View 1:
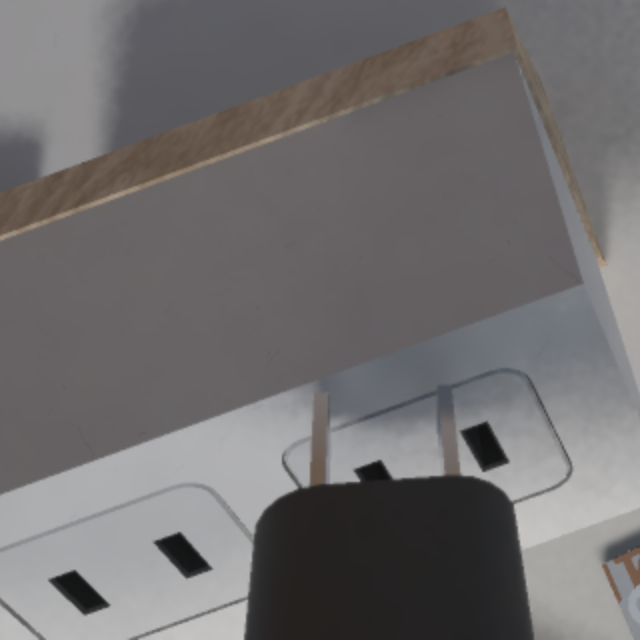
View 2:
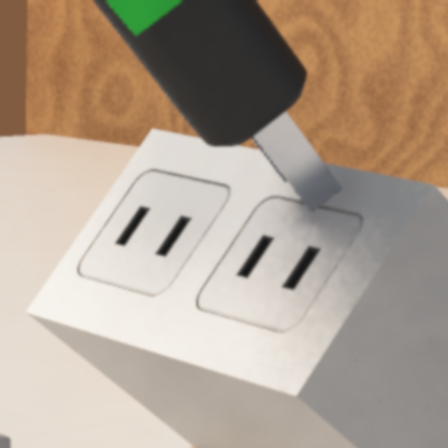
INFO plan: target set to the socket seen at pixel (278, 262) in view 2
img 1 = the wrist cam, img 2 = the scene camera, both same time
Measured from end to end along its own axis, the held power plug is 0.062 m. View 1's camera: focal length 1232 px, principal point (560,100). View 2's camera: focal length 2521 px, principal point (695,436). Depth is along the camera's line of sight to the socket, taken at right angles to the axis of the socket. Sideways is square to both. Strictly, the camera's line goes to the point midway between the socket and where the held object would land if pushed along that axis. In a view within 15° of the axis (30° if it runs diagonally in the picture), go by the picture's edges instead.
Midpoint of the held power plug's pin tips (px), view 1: (383,410)
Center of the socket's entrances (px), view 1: (432,466)
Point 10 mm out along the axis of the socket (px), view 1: (442,541)
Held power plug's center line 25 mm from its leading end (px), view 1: (389,601)
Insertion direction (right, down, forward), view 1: [-0.19, -0.57, 0.80]
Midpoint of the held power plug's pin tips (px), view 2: (313,185)
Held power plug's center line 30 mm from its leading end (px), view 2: (209,46)
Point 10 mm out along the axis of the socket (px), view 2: (237,225)
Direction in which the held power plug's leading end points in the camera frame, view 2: [0.44, 0.65, 0.62]
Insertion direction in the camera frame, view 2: [0.52, 0.53, 0.67]
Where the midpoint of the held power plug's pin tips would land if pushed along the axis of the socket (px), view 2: (321,192)
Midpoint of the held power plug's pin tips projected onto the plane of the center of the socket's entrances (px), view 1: (382,395)
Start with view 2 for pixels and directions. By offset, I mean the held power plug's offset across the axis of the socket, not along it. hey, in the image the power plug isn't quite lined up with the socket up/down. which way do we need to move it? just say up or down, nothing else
down
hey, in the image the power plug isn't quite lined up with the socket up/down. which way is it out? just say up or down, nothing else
up
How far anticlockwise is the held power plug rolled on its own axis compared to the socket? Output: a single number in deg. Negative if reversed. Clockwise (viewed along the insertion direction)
-21
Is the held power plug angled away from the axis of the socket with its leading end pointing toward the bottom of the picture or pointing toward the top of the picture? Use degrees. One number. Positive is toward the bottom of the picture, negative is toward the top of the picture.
8
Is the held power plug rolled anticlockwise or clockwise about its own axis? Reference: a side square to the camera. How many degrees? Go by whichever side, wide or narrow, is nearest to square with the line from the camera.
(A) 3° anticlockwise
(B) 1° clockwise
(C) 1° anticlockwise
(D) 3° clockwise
A
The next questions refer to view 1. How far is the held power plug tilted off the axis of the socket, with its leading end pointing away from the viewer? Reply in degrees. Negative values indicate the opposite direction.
9
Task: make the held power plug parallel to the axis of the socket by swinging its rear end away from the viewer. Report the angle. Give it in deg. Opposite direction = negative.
9
